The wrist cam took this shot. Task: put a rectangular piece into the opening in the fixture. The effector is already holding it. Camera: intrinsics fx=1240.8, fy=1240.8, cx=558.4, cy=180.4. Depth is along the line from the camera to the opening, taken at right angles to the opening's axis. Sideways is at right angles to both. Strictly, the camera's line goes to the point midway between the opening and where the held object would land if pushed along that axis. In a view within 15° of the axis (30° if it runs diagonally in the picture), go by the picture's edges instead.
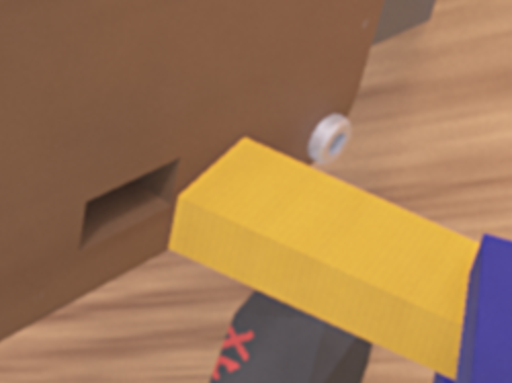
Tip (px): (207, 191)
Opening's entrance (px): (130, 203)
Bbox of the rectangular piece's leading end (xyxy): [168, 137, 244, 248]
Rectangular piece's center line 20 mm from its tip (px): (424, 290)
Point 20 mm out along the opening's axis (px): (305, 324)
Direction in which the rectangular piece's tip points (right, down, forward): [-0.91, -0.41, 0.07]
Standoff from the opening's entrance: 7.9 mm
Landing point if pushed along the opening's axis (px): (137, 144)
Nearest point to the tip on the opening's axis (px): (197, 250)
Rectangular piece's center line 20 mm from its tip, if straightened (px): (397, 318)
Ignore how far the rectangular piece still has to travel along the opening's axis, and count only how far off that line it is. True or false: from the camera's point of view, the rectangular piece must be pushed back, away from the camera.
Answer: True
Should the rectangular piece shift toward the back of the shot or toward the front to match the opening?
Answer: Toward the back
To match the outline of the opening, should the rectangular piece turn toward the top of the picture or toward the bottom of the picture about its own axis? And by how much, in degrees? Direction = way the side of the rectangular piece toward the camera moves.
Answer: 0 deg
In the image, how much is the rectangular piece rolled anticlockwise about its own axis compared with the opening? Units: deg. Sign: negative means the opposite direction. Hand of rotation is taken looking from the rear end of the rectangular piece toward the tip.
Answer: 0
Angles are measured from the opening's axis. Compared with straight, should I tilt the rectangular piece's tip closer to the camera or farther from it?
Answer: Farther from the camera.
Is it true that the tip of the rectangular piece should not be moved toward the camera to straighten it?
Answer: Yes
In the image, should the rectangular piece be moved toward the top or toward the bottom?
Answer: Bottom
